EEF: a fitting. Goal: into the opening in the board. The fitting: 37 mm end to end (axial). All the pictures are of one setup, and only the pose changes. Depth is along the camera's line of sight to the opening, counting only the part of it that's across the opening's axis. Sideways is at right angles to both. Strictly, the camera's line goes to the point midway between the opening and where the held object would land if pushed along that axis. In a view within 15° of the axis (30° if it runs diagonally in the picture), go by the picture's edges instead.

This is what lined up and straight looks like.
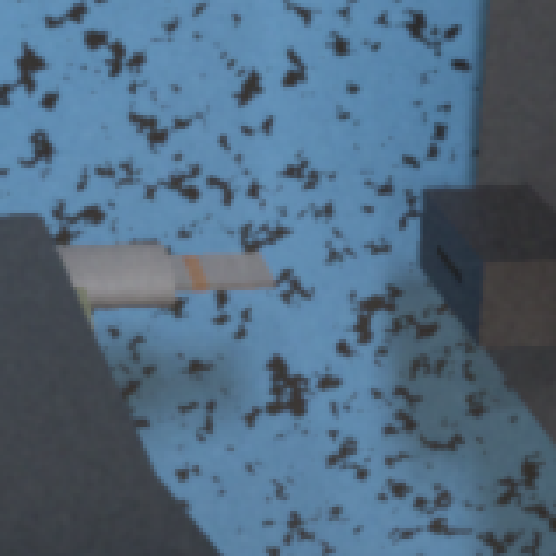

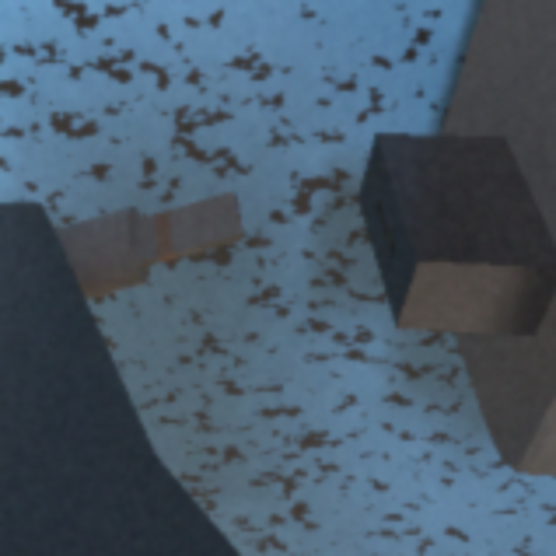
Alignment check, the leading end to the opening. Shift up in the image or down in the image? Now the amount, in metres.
0.0006 m down

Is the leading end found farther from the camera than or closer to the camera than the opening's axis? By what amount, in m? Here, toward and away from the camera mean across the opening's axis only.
0.0055 m farther
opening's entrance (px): (385, 227)
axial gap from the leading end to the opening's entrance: 0.0119 m

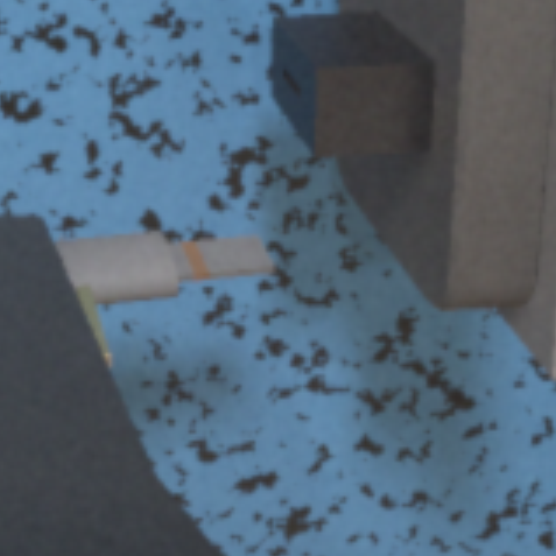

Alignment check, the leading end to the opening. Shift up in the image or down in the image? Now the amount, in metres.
0.0170 m up

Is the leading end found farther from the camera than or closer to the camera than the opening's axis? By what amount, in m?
0.0074 m farther
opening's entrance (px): (292, 83)
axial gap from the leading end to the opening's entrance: 0.0031 m

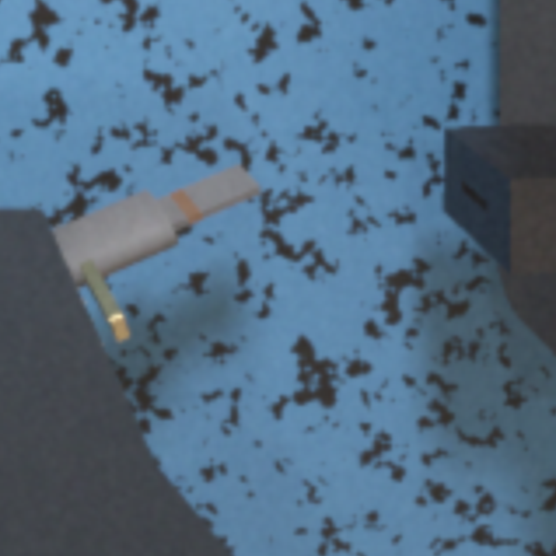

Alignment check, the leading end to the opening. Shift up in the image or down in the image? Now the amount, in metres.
0.0026 m down

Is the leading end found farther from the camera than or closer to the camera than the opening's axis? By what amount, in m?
0.0053 m farther
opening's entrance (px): (474, 196)
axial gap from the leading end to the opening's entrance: 0.0213 m

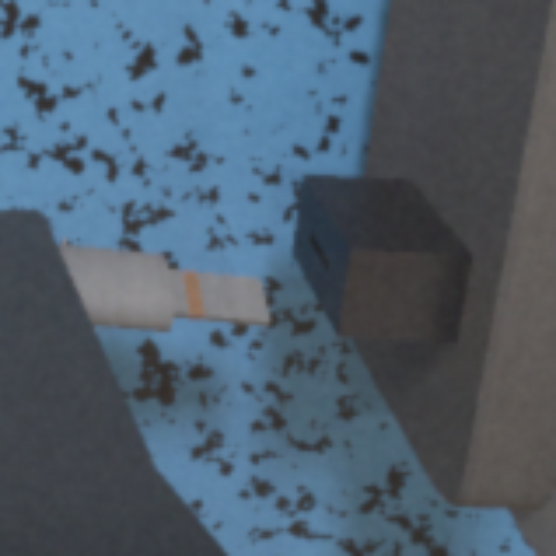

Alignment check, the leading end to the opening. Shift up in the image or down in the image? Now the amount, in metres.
0.0052 m up

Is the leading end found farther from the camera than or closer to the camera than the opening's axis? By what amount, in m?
0.0067 m farther
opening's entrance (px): (319, 251)
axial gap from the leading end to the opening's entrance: 0.0039 m

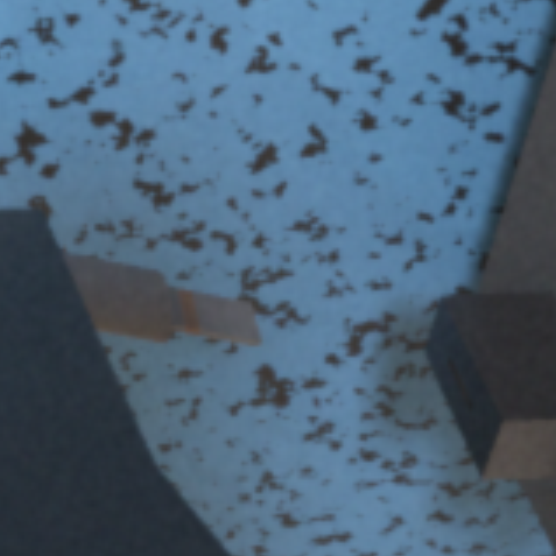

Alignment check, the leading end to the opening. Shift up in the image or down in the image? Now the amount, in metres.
0.0062 m down

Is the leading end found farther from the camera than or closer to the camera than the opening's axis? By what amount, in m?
0.0041 m farther
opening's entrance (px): (460, 384)
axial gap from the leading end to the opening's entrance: 0.0187 m

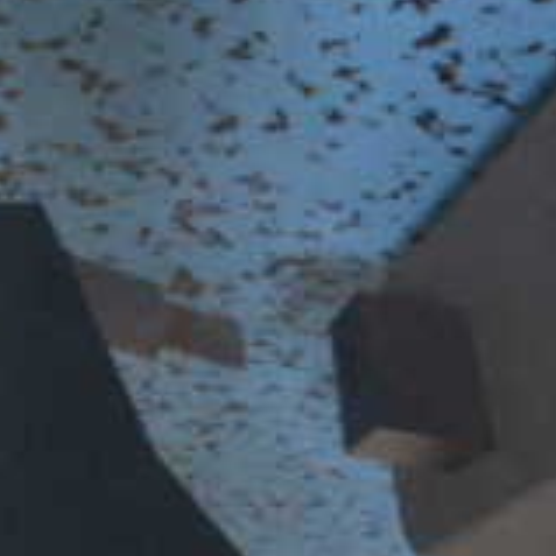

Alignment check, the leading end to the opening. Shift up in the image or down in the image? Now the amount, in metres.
0.0005 m down

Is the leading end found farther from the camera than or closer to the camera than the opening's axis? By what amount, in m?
0.0017 m farther
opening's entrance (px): (351, 371)
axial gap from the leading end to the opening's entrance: 0.0112 m

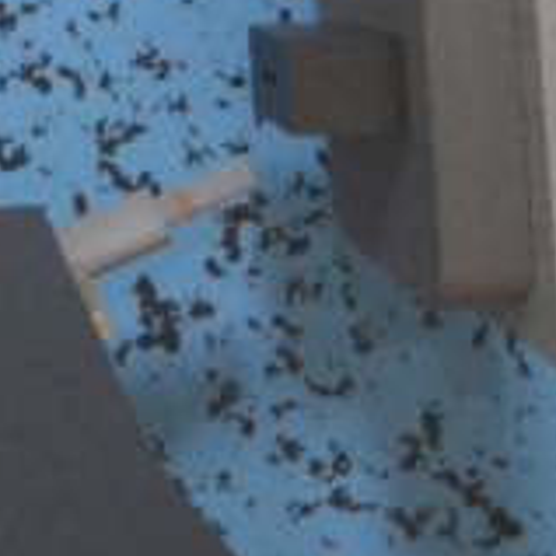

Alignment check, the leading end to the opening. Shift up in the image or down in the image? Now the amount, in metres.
0.0097 m up

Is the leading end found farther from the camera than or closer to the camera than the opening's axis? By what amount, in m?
0.0031 m farther
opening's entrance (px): (268, 77)
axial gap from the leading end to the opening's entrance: 0.0023 m
